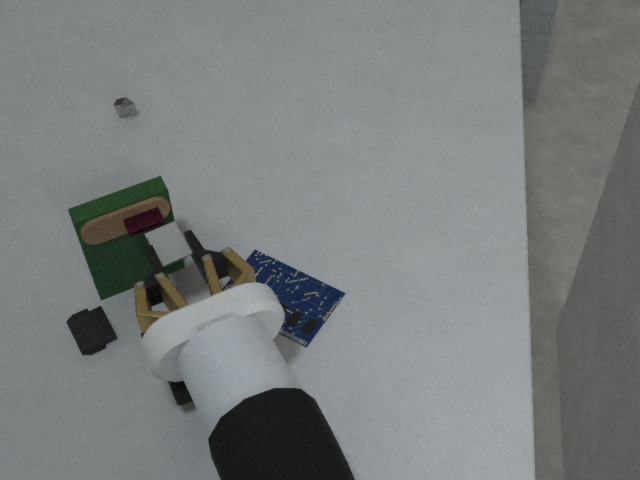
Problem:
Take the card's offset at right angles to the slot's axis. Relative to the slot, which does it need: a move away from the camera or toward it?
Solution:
away
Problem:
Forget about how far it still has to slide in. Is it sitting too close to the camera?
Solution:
Yes
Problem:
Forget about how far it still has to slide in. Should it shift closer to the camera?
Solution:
No
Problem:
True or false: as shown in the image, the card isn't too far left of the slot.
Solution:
True
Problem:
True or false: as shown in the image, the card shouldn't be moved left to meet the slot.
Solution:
False
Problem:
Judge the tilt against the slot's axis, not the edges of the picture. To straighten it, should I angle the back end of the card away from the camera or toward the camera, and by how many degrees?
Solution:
Toward the camera, 6 degrees
